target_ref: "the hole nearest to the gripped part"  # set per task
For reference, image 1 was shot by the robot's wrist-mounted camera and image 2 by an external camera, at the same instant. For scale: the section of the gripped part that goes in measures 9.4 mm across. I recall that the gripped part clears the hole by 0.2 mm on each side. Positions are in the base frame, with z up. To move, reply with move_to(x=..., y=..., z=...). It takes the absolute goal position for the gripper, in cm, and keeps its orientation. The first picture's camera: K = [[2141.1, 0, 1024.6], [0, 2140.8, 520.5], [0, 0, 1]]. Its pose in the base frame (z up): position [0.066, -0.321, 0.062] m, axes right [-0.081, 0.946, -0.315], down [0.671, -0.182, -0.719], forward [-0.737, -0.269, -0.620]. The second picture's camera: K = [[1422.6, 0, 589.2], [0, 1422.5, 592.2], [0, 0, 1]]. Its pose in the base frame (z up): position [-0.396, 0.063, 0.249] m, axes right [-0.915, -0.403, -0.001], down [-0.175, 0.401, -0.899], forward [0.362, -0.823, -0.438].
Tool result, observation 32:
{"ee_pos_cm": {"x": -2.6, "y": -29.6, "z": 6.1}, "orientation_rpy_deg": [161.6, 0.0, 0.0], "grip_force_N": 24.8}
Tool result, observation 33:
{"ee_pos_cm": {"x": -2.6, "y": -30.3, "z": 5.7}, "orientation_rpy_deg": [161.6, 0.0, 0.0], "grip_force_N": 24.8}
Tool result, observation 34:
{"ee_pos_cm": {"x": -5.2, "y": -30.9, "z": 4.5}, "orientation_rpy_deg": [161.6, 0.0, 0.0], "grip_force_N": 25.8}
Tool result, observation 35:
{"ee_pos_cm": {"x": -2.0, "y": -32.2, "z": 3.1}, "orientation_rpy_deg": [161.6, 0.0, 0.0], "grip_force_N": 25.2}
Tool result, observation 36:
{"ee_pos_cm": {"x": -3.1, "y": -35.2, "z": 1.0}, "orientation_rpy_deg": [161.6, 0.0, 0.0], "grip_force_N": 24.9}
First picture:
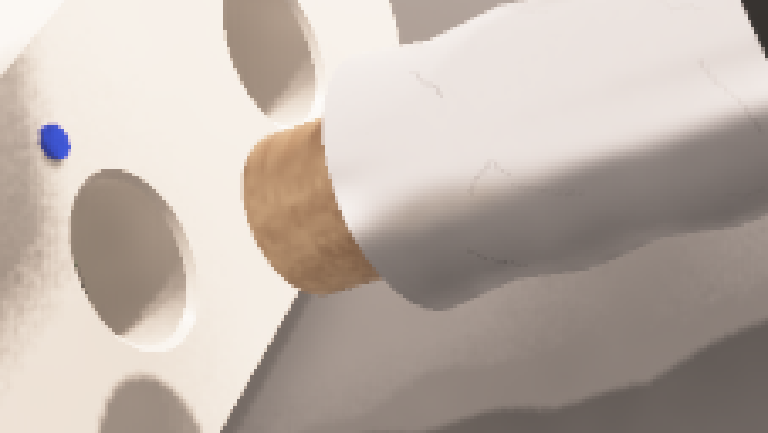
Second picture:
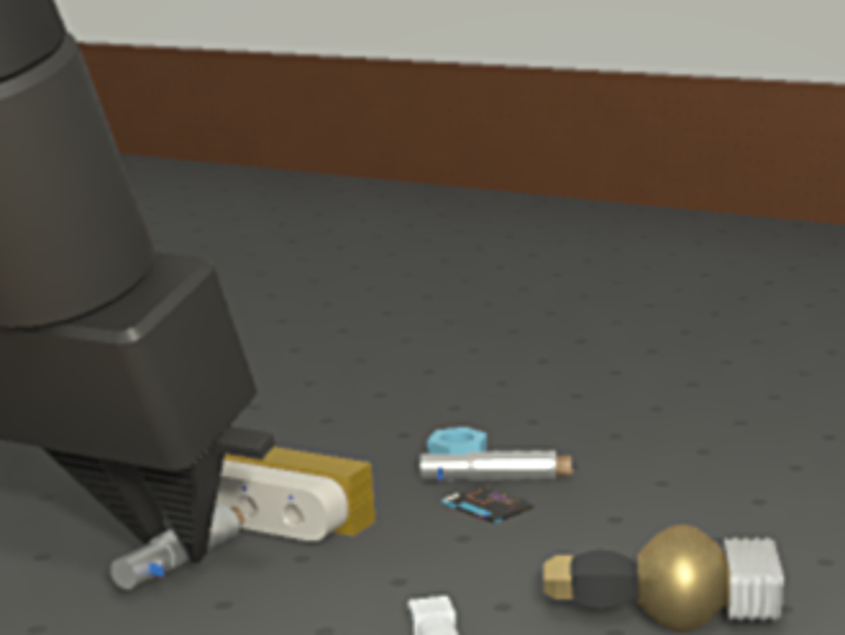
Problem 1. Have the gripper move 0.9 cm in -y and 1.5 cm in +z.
move_to(x=-3.1, y=-36.1, z=2.5)
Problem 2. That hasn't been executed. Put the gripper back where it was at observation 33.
move_to(x=-2.6, y=-30.3, z=5.7)
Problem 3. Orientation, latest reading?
[161.6, 0.0, 0.0]
